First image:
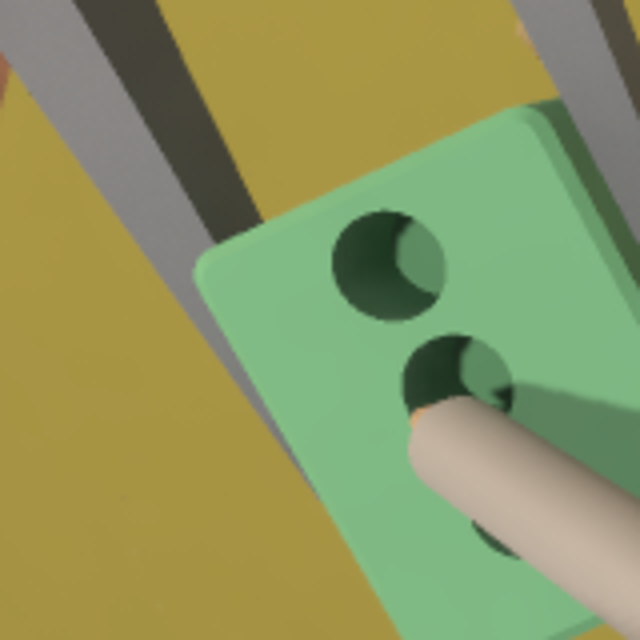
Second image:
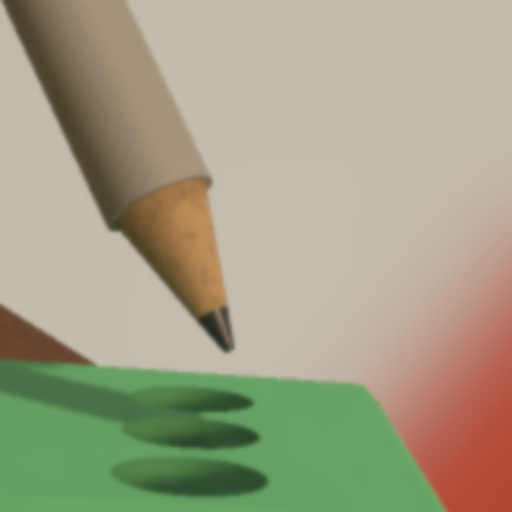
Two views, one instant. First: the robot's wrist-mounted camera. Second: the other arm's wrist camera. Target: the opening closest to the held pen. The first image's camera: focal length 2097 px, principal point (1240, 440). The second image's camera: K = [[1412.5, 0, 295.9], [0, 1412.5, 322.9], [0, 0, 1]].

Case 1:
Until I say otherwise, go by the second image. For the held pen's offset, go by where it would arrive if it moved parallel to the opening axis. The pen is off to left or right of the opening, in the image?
Right
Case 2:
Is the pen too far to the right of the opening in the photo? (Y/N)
Y
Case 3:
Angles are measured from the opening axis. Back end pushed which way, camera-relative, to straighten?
Toward the camera.
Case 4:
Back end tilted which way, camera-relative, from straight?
Away from the camera.
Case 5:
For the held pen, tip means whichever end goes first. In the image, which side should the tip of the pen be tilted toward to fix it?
Left
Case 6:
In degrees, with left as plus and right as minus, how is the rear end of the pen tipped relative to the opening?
+29.1°
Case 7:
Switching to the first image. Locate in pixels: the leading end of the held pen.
(414, 413)
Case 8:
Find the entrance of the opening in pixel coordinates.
(457, 388)
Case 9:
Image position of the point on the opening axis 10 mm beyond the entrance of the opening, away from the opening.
(430, 406)
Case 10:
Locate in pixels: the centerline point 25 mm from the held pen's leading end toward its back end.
(494, 469)
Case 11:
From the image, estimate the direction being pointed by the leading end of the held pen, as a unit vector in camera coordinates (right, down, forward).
[-0.62, -0.24, 0.75]
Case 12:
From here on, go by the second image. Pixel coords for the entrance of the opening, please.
(191, 432)
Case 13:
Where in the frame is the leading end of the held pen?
(229, 350)
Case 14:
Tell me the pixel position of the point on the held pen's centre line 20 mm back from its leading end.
(136, 154)
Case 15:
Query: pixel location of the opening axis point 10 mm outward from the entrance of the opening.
(199, 322)
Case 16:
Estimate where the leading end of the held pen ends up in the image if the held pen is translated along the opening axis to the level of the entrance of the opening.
(223, 434)
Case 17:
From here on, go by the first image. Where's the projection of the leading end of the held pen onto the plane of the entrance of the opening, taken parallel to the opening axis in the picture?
(435, 400)
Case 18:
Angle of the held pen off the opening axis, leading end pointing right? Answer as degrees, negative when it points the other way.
-34.0
